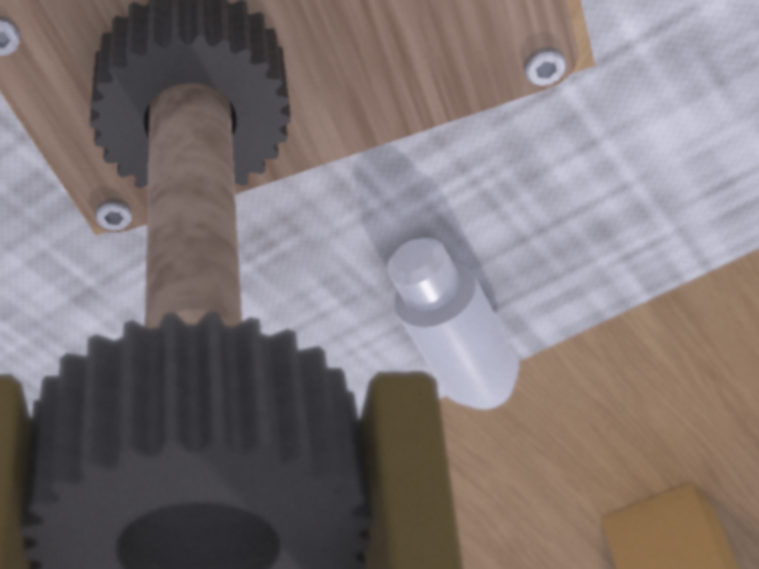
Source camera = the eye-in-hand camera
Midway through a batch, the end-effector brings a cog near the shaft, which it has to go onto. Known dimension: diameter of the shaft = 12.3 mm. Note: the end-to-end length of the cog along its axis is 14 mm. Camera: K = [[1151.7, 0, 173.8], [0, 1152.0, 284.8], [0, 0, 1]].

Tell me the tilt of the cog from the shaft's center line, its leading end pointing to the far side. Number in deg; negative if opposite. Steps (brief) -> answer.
Leading end at [194, 423]
10 mm back along its center line: [196, 513]
If it were straight, that would be at [195, 513]
The difference has a component of 0.1 px to the far side
At about 6.5 px/mm, that's 0.1 / 6.5 = 0.0 mm
Its back end leans asin(0.0 / 10) = 0° that way
Answer: 0
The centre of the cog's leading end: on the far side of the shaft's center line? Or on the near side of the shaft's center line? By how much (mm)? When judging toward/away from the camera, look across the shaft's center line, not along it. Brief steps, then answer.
Leading end at [194, 423], shaft at [193, 338]
Gap along the axis ≈ 28.8 mm
Pushed straight on, it lands at [191, 220]
Its miss has a component of 117.7 px to the near side
Scale that way ≈ 6.05 px/mm
Offset = 117.7 / 6.05 = 19.5 mm
Answer: near side, 19.5 mm
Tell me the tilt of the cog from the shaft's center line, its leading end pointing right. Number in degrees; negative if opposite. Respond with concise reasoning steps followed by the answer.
Leading end at [194, 423]
10 mm back along its center line: [196, 513]
If it were straight, that would be at [195, 513]
The difference has a component of 1.4 px right
At about 11.37 px/mm, that's 1.4 / 11.37 = 0.1 mm
Its back end leans asin(0.1 / 10) = 1° that way, so its leading end points left
Answer: -1
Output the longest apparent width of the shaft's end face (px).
84 px
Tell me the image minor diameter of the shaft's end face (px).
57 px
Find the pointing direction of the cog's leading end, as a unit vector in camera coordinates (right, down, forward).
[-0.01, -0.70, 0.71]
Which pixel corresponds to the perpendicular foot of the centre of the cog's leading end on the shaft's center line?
[196, 538]
